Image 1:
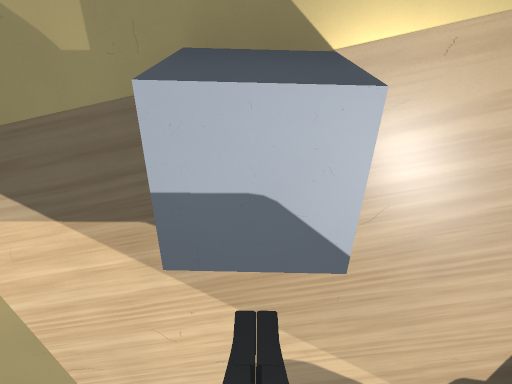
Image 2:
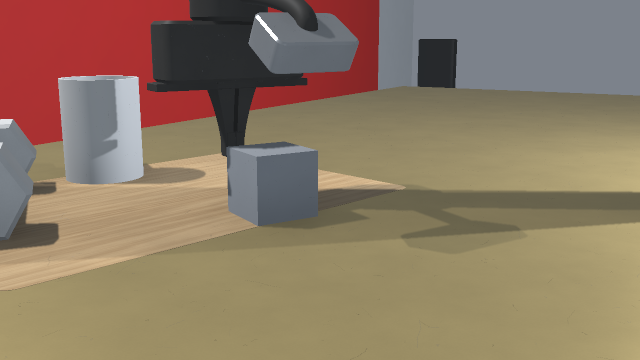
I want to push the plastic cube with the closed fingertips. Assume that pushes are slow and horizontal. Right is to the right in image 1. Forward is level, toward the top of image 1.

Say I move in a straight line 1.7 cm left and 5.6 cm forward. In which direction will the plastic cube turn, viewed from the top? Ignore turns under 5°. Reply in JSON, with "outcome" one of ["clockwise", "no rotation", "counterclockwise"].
{"outcome": "clockwise"}
